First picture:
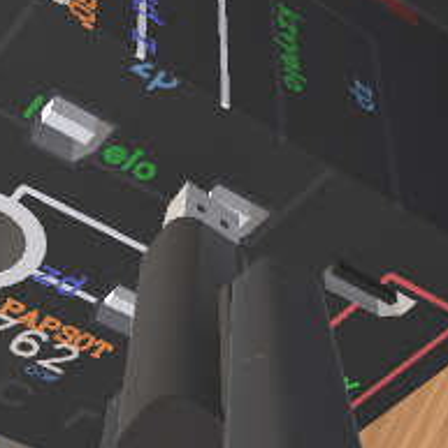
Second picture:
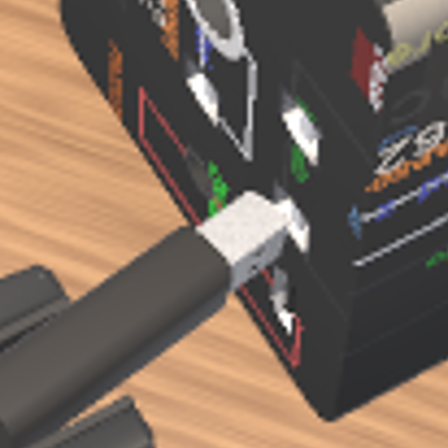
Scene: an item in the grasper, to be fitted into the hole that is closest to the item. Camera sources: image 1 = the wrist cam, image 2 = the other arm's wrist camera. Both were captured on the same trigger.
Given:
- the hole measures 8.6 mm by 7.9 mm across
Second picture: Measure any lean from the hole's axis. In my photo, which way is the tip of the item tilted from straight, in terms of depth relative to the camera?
Away from the camera

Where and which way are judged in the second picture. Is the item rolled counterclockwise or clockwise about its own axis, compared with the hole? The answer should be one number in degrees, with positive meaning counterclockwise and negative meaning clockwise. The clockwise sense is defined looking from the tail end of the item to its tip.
1

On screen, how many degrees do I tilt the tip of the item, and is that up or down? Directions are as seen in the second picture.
7°, down

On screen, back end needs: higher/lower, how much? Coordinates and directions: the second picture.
Higher, 7°

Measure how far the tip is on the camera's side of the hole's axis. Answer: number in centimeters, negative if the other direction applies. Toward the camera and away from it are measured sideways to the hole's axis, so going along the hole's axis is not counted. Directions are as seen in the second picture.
0.56

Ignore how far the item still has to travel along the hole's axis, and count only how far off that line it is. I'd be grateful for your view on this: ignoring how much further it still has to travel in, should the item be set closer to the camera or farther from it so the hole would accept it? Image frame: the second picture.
farther

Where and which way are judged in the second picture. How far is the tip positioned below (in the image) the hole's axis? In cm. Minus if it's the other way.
-0.12

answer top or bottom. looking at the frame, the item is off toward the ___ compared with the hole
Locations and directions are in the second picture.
top
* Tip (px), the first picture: (197, 218)
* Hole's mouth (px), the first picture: (226, 216)
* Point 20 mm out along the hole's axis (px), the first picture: (230, 328)
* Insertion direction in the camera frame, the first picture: [-0.01, -0.75, 0.66]
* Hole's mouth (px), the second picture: (291, 217)
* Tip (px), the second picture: (266, 219)
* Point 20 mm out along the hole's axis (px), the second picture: (164, 282)
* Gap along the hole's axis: 0.49 cm
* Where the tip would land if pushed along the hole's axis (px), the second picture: (297, 203)
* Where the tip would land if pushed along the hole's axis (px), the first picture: (196, 193)

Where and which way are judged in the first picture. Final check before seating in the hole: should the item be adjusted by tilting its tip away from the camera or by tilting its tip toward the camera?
It should be adjusted by tilting its tip 18° toward the camera.

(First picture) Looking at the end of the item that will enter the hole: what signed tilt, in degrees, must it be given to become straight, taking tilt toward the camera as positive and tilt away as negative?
18°
